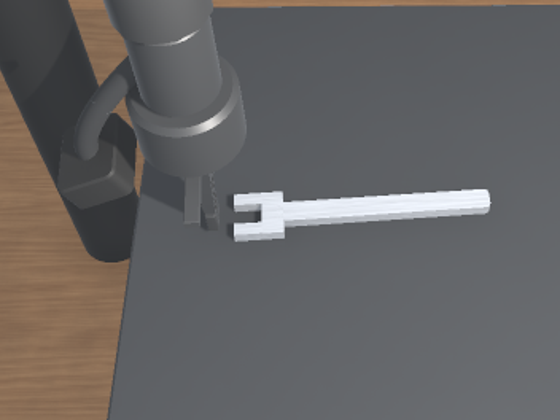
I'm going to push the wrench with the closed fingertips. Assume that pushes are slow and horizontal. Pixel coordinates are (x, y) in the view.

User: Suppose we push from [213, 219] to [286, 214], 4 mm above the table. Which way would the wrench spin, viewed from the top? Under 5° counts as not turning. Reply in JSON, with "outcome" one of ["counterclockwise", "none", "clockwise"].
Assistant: {"outcome": "none"}
